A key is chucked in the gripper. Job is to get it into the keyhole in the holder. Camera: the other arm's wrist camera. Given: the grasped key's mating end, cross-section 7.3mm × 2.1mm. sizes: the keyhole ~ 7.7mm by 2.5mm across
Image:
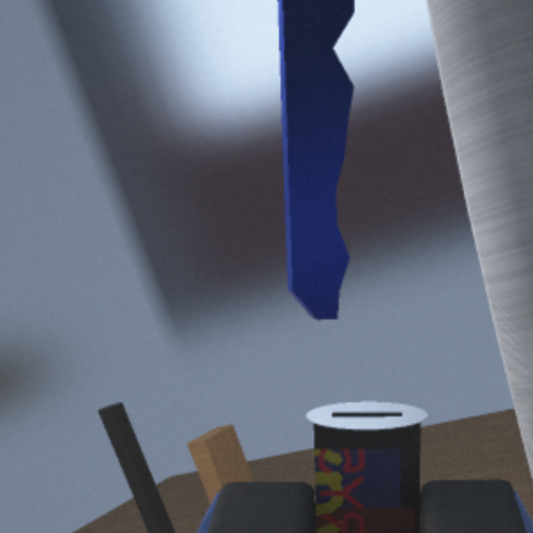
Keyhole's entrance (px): (367, 414)
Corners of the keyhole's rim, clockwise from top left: (332, 412), (401, 412), (402, 417), (331, 417)
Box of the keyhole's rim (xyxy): [331, 412, 402, 417]
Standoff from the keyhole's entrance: 10.4 mm
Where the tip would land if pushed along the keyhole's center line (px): (327, 414)
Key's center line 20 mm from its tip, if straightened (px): (320, 115)
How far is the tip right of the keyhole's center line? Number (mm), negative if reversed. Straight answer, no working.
-4.4
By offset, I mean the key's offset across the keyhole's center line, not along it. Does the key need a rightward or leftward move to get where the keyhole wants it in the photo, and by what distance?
Rightward, 4.4 mm
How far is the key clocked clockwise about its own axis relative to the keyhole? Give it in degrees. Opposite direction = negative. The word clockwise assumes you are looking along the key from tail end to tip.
-19
